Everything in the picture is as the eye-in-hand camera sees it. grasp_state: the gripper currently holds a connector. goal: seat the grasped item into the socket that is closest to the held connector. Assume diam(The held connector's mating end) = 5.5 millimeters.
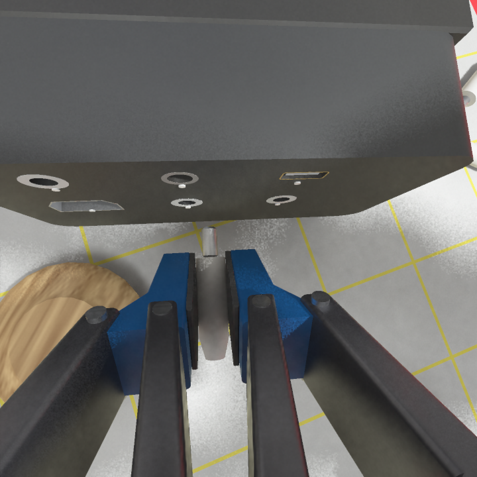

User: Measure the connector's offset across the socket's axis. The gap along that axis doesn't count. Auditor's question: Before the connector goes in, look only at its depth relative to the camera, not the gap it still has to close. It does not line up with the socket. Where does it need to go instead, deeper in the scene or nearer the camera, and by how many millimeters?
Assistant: Nearer the camera, 2 mm
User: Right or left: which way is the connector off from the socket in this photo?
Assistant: It's off to the right.
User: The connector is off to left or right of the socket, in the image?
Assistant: Right
